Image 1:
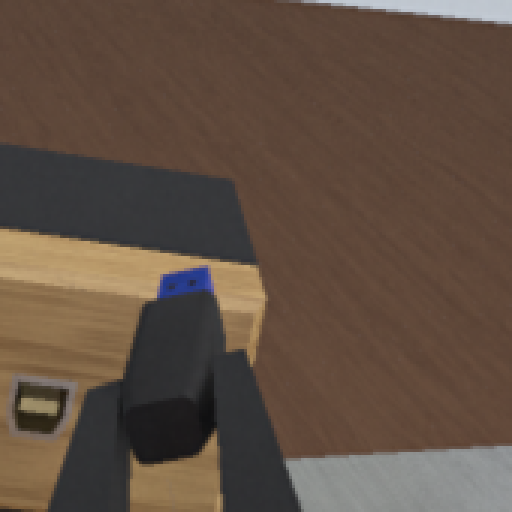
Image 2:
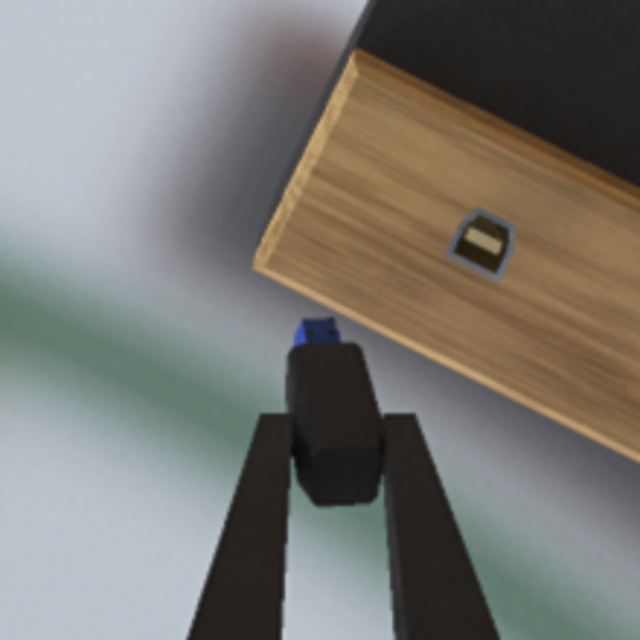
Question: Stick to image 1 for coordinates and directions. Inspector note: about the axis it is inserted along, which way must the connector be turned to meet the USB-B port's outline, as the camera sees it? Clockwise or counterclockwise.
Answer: clockwise
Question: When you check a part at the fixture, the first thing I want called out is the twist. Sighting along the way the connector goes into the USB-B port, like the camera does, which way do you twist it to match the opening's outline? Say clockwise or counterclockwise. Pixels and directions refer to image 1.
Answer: clockwise
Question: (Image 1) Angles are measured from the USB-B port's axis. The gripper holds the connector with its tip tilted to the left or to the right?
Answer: The tip is tilted to the right.
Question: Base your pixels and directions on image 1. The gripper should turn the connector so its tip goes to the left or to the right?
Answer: So the tip goes to the left.
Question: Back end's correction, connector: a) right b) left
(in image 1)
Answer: a
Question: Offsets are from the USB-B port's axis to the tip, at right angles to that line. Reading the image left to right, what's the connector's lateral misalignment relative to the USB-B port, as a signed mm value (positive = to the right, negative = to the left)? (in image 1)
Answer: +26.0 mm
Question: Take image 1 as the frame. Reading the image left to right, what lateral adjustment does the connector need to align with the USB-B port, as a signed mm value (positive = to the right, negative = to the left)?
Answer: -26.0 mm
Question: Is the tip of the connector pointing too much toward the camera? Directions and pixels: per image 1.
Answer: No
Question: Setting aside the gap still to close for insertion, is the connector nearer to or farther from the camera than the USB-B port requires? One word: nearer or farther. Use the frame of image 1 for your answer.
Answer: nearer
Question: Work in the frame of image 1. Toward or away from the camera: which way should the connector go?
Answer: Away from the camera
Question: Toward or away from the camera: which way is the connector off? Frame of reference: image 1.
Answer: Toward the camera
